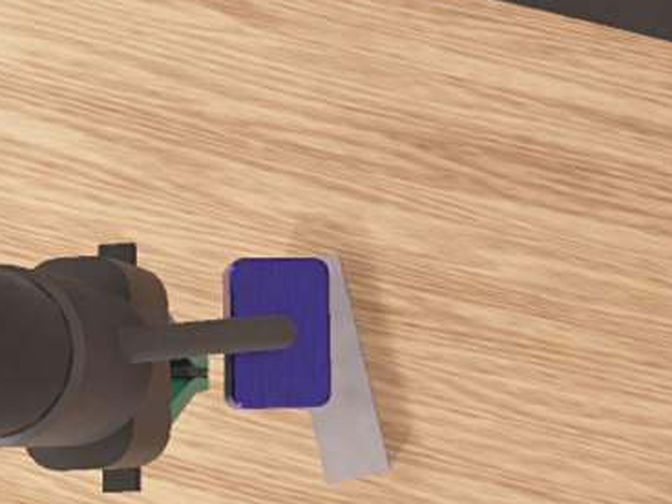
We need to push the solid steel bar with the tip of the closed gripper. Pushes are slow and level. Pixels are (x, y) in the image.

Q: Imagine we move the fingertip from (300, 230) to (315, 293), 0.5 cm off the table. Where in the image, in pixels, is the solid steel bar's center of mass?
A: (333, 368)

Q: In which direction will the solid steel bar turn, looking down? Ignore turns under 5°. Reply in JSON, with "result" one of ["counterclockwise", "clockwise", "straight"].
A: {"result": "straight"}
